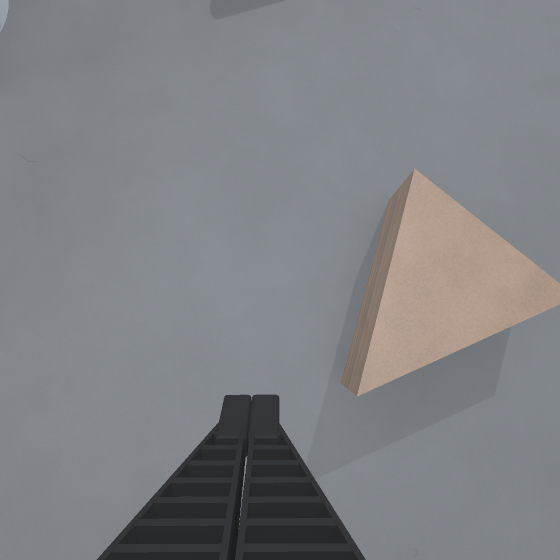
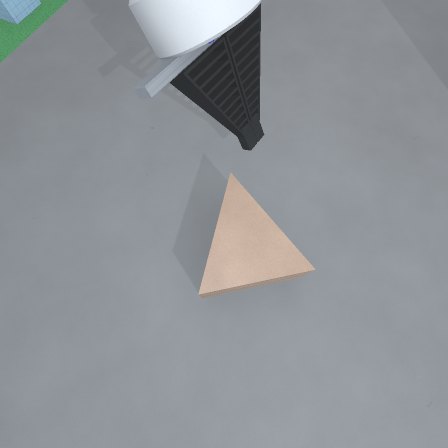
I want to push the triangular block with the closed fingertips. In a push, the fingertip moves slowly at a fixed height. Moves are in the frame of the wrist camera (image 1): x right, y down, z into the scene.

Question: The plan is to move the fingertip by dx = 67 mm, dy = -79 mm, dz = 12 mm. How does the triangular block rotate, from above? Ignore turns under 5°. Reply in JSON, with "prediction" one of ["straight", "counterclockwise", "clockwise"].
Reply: {"prediction": "clockwise"}

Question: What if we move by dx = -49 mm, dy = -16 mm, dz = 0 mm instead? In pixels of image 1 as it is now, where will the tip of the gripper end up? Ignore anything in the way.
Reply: (112, 358)

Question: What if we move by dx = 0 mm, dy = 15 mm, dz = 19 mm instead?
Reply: (256, 422)

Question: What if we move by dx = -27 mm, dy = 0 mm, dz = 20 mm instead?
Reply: (190, 386)

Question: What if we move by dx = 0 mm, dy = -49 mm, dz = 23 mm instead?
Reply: (256, 267)
